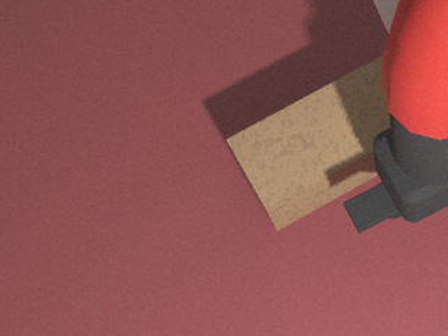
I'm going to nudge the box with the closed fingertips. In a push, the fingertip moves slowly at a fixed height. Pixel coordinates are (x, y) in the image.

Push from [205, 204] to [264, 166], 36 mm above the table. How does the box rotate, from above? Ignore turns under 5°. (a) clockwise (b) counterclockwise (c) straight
c
